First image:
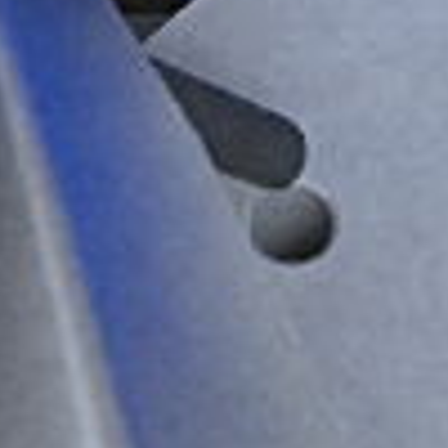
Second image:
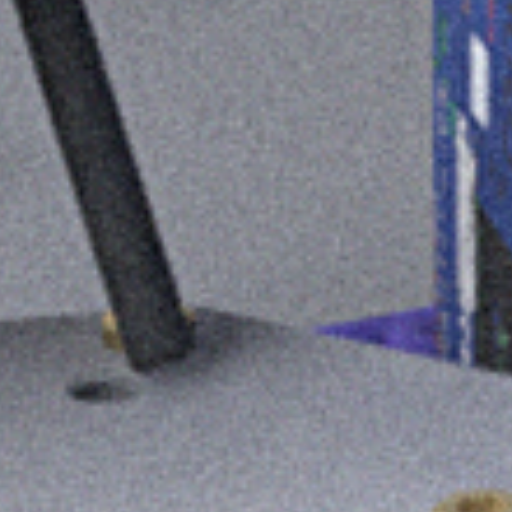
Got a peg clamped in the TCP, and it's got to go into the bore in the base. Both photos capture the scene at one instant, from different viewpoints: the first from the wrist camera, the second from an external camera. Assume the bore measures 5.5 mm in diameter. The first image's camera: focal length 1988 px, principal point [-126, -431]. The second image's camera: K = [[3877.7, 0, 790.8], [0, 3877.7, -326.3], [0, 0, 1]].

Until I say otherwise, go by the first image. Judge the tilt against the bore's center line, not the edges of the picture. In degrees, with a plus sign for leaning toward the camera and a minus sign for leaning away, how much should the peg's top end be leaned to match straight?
-10°

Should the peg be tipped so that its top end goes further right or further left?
right

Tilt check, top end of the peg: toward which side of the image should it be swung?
Right

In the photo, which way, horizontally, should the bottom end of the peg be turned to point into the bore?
Left

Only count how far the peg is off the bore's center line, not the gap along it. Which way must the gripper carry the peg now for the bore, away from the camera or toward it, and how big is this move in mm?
Toward the camera, 4 mm.

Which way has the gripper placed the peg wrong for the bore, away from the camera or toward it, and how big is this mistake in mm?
Away from the camera, 4 mm.
